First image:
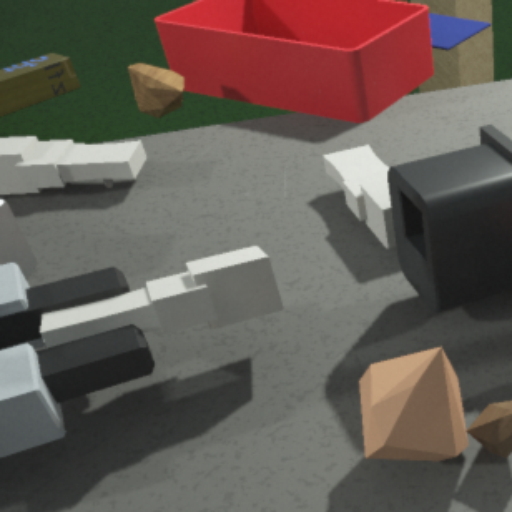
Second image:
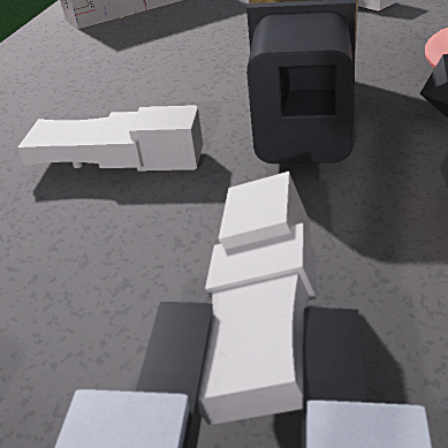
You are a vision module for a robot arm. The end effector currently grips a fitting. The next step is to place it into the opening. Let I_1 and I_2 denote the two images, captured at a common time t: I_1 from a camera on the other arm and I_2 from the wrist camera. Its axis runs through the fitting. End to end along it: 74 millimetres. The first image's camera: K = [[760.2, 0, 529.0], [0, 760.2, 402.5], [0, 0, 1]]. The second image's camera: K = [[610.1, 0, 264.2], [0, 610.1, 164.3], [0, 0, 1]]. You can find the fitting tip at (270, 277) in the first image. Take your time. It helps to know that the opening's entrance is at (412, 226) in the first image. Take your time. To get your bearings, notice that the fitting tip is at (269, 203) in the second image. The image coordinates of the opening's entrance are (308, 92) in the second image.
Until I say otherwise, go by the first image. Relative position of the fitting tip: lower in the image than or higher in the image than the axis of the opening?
Lower
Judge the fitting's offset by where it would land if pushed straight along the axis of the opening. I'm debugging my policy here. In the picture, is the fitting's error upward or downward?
Downward
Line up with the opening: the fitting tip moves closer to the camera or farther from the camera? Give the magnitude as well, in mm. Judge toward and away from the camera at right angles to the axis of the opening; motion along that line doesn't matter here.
16.8 mm closer
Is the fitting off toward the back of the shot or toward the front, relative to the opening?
Toward the back
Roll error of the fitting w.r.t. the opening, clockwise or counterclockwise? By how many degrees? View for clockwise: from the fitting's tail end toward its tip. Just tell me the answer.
16.8° counterclockwise
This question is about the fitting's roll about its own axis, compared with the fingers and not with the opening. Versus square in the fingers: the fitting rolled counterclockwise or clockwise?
Counterclockwise
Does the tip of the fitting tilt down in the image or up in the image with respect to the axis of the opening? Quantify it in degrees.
1.1° down
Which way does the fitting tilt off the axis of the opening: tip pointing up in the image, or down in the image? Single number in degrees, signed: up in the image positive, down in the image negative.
-1.1
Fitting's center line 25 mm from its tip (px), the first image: (200, 295)
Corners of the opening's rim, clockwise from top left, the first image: (398, 188), (421, 212), (426, 263), (404, 238)
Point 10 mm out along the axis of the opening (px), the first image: (387, 233)
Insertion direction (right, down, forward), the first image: [0.87, -0.34, 0.36]
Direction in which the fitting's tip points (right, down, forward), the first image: [0.87, -0.32, 0.38]
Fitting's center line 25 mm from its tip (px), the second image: (264, 255)
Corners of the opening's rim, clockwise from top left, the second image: (279, 68), (335, 66), (336, 115), (282, 117)
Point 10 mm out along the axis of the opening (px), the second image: (308, 105)
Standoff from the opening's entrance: 51.9 mm
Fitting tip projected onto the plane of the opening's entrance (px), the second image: (277, 121)
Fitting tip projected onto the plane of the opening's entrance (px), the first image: (403, 239)
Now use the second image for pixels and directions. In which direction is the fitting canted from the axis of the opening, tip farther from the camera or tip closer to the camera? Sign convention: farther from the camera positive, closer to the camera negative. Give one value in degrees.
1.3
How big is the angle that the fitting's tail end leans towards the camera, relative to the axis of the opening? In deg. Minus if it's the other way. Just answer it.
1.3
